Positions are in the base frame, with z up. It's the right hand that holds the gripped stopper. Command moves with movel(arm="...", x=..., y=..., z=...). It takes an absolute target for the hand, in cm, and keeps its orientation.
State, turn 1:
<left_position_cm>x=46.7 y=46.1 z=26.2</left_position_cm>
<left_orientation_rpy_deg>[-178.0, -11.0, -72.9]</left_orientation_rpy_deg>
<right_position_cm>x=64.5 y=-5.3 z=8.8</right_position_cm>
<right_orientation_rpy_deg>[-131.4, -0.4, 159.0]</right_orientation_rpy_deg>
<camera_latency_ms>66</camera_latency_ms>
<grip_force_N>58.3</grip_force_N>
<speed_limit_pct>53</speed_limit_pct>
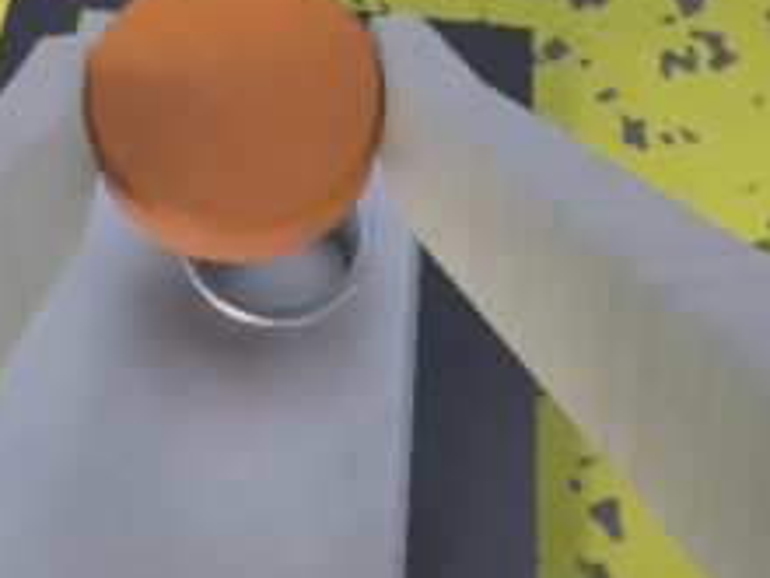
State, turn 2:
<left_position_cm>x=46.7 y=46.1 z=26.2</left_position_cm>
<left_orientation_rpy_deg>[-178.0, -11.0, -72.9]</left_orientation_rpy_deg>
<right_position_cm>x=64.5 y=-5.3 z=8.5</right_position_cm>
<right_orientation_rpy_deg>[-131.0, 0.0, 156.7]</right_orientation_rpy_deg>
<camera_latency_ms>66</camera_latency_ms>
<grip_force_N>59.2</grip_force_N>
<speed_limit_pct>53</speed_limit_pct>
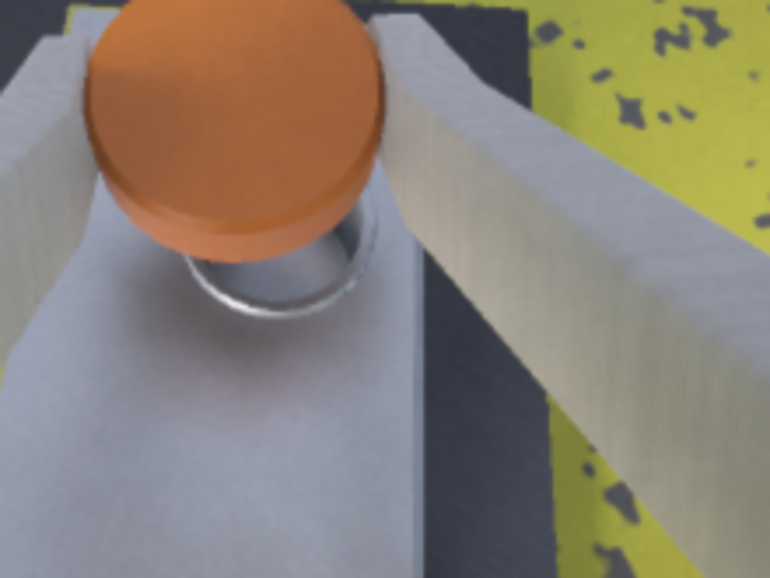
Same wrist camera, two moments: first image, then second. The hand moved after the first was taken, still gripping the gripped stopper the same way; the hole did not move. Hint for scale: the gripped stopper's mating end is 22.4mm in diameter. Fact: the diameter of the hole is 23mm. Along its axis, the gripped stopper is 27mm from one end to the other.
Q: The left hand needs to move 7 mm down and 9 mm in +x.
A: movel(arm="left", x=47.6, y=46.1, z=25.5)
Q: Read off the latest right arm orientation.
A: [-131.0, 0.0, 156.7]
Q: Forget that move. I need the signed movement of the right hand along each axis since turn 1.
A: x=0.0 y=0.0 z=-0.3
